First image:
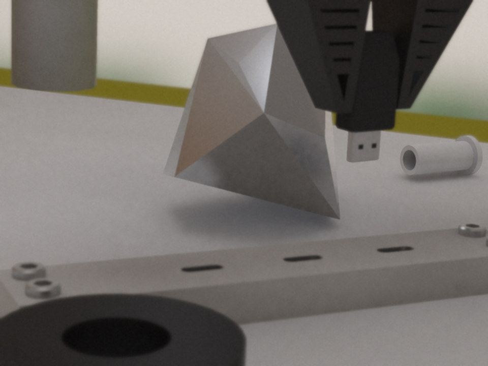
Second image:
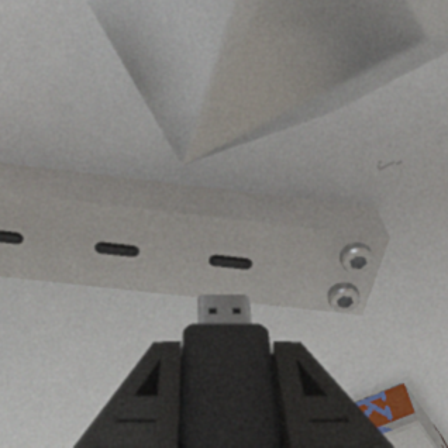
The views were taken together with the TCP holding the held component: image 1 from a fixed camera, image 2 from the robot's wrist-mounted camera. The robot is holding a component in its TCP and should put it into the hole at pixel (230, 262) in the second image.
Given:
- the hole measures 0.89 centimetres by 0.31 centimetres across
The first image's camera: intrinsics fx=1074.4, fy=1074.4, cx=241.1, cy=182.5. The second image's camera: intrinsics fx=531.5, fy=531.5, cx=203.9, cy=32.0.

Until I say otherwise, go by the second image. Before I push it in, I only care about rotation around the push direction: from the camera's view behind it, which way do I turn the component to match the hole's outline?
Clockwise

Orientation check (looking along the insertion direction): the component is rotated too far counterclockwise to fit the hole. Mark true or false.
True

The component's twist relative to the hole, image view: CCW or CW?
CCW

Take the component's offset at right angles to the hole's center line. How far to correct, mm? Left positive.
-1.6 mm

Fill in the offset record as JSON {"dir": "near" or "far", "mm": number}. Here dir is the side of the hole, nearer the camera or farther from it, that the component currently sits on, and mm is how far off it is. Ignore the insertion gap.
{"dir": "near", "mm": 10.2}

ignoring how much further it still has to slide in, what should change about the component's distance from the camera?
make it farther
